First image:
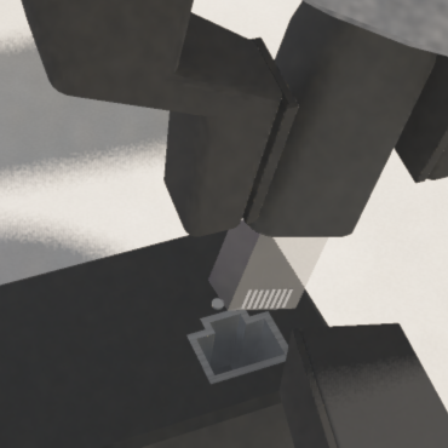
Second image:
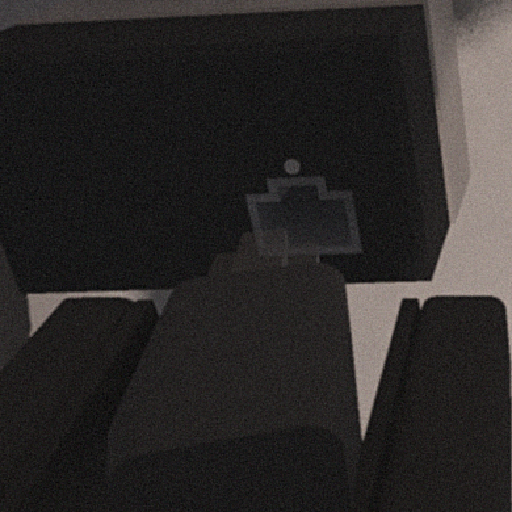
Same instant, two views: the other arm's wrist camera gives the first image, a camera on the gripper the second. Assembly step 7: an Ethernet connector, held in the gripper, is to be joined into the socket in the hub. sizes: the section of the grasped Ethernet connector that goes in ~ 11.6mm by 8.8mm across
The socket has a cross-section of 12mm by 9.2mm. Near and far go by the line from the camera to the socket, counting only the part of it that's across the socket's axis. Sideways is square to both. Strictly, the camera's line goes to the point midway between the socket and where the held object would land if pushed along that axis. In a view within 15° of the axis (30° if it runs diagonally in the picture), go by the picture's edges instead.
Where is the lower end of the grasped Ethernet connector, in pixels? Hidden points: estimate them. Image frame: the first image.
(251, 295)
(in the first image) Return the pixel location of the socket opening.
(240, 346)
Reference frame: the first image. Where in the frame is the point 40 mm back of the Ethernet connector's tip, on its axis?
(357, 52)
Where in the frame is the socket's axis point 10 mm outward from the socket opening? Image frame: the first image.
(248, 308)
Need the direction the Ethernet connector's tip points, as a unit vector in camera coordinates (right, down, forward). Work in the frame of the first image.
[-0.24, 0.84, 0.49]
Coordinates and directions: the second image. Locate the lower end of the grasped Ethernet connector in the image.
(270, 273)
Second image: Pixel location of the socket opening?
(304, 224)
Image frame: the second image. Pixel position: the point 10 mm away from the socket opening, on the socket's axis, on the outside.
(279, 260)
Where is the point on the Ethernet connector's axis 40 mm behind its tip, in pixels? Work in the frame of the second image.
(244, 447)
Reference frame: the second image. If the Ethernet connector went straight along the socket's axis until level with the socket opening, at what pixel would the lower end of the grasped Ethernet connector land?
(304, 224)
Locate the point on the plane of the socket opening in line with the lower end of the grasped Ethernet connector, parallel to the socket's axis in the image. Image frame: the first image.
(240, 346)
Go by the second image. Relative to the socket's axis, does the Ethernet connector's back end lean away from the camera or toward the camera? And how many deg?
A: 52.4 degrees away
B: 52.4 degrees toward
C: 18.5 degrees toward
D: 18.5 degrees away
C
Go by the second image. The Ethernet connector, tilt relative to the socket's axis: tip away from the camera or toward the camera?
away
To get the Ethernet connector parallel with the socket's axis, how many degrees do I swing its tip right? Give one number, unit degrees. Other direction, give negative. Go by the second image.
+8.2
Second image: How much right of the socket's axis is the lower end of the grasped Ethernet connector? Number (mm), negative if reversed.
0.0
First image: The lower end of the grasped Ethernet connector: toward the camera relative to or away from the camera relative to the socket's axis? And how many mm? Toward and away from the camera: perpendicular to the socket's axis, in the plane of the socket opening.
0.0 mm
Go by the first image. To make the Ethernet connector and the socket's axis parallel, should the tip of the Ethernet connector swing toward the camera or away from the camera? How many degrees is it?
away, 17.9 degrees
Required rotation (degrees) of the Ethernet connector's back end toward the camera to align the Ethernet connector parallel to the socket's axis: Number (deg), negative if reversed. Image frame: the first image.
+17.9
